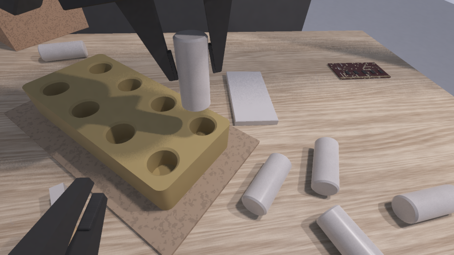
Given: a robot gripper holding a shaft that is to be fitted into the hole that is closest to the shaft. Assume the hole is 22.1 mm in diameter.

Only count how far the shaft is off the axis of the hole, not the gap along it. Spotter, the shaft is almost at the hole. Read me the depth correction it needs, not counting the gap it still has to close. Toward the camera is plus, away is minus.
-3.3 mm
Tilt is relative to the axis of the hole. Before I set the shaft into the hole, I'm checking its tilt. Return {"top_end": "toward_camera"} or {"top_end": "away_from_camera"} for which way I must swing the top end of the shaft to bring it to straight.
{"top_end": "toward_camera"}
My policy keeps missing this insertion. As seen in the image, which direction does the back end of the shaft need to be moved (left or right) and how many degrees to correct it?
Right, 2.1 degrees
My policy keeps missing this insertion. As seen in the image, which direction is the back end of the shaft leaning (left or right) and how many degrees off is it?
Left, 2.1 degrees
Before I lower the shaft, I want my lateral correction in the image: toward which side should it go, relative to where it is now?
The right.
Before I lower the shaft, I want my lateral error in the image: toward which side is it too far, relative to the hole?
The left.
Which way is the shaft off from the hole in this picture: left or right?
left
